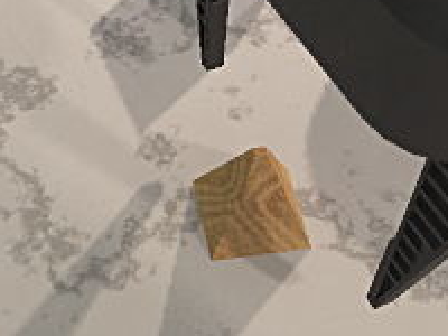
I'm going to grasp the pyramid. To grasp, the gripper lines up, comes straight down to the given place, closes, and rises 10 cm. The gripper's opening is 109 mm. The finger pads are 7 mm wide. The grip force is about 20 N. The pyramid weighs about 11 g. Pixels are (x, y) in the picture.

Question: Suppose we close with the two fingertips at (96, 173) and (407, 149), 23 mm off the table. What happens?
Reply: It's held firmly, and lifts cleanly.
